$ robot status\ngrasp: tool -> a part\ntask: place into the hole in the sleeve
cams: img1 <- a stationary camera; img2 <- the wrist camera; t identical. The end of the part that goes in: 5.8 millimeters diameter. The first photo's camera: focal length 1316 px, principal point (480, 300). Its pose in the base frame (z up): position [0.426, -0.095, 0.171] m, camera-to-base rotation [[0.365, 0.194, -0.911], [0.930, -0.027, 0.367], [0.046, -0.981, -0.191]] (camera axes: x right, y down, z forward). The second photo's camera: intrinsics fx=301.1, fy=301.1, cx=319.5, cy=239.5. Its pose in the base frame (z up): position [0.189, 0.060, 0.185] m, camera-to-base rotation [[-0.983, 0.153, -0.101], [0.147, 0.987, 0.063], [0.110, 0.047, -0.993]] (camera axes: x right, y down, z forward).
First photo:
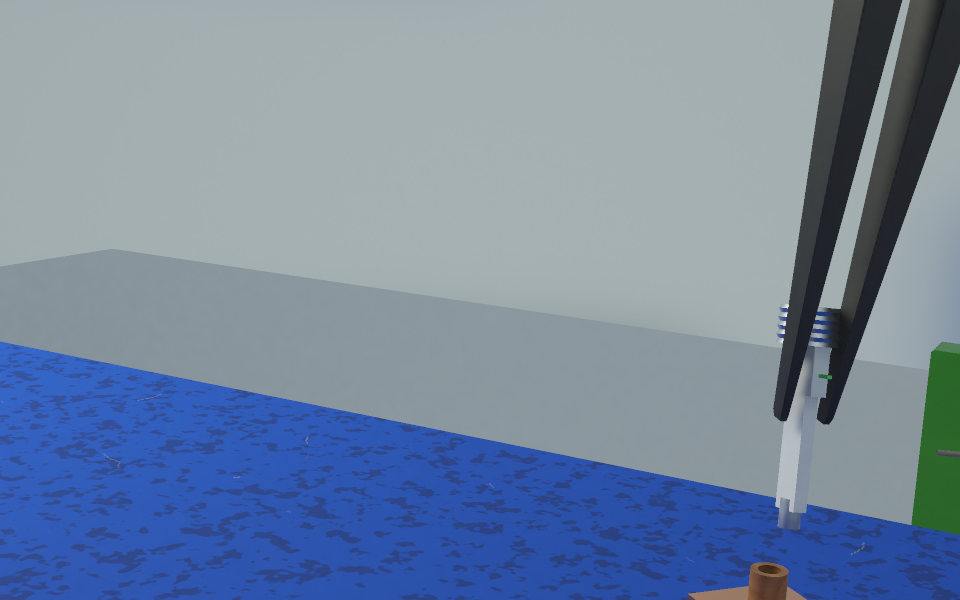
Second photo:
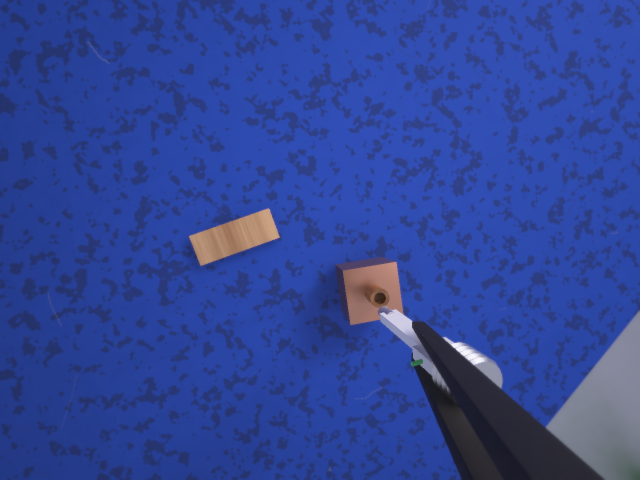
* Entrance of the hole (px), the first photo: (769, 569)
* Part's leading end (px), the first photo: (788, 528)
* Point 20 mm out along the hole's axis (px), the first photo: (776, 498)
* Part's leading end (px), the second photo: (383, 311)
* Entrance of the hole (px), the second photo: (380, 298)
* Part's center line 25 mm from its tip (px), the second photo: (413, 334)
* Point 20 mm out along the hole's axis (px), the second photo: (393, 309)
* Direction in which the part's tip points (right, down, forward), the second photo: [-0.27, -0.14, 0.95]
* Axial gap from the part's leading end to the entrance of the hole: 12 mm
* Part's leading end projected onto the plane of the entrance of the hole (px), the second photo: (375, 304)
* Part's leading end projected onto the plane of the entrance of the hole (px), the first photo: (784, 572)
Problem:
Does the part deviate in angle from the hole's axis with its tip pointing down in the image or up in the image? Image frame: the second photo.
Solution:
Up
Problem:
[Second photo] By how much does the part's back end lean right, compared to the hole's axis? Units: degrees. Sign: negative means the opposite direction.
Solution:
9
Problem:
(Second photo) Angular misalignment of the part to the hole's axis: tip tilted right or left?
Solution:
Left
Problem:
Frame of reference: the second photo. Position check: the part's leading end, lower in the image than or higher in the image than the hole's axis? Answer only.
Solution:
Lower
